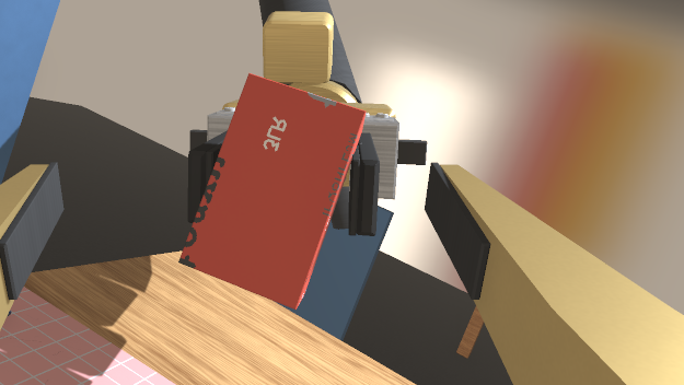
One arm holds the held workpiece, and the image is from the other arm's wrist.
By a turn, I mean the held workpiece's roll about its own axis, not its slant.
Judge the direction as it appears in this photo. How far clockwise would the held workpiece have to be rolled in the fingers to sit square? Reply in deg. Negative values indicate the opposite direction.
-16.4
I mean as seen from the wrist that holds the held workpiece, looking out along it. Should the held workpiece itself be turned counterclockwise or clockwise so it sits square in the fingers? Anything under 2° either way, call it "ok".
Clockwise
